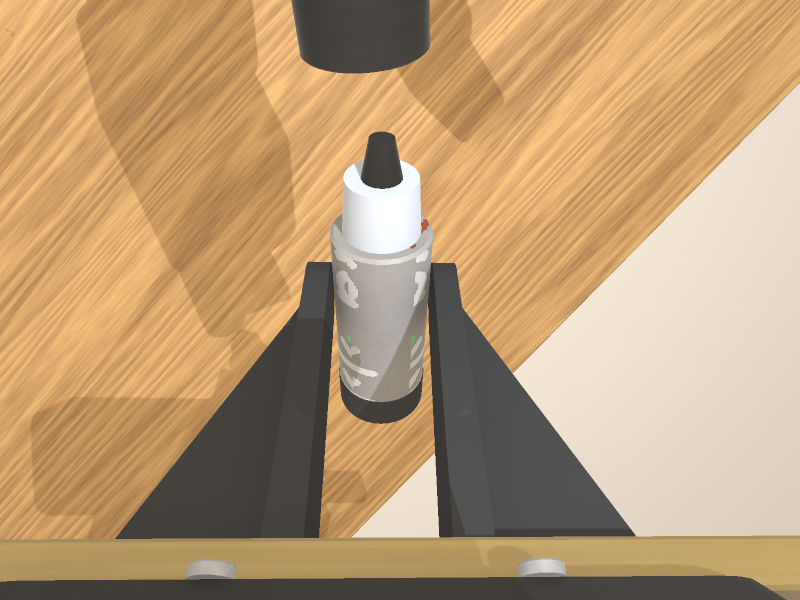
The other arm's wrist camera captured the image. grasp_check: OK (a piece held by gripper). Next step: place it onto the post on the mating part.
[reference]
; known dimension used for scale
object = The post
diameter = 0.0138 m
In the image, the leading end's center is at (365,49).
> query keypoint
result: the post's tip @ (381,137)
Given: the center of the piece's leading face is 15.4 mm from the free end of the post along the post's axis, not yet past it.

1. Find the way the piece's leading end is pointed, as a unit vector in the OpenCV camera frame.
[0.05, 0.74, 0.67]

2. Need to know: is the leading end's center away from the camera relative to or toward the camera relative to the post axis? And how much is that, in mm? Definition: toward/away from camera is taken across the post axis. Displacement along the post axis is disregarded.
toward, 5.8 mm

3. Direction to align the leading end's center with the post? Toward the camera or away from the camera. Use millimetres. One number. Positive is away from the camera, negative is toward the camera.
+5.8

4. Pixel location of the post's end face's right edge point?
(395,138)

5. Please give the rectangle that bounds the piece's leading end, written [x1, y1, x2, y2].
[300, 27, 430, 74]

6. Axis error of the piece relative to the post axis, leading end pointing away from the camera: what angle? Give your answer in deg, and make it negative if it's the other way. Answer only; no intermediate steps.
-1

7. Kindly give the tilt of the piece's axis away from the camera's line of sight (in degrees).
71 degrees

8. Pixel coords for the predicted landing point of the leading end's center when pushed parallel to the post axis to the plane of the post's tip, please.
(367,157)

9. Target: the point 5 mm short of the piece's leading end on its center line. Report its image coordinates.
(361,6)

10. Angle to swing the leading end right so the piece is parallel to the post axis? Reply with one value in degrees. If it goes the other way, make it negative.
-4

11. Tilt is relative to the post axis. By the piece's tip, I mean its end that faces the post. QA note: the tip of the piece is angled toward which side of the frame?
Right
